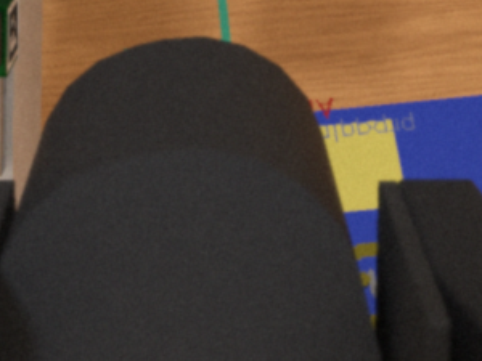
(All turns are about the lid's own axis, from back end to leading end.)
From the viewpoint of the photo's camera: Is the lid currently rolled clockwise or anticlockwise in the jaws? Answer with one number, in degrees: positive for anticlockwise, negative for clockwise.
14

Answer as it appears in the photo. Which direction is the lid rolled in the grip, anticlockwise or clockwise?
anticlockwise
